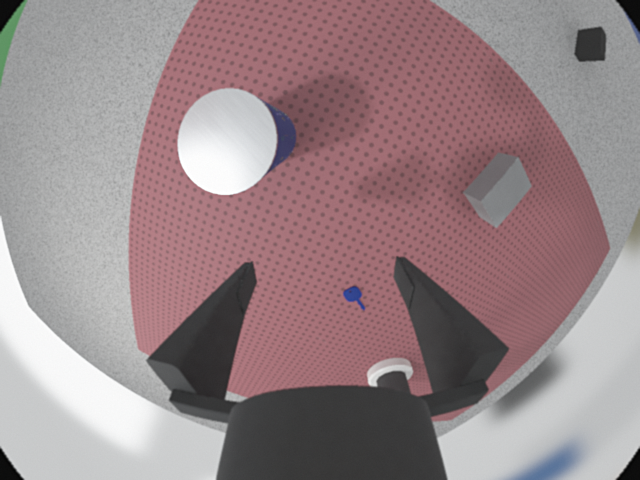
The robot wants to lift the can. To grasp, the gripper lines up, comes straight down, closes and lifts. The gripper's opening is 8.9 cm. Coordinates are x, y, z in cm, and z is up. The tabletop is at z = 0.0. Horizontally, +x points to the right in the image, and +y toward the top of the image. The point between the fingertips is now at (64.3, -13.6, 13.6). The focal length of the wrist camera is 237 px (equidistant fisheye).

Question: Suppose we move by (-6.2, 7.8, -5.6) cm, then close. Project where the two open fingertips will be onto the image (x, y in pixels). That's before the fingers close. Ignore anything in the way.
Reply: (192, 149) and (299, 135)

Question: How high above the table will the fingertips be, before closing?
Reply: 8.0 cm

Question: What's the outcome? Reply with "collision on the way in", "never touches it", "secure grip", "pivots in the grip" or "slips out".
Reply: secure grip
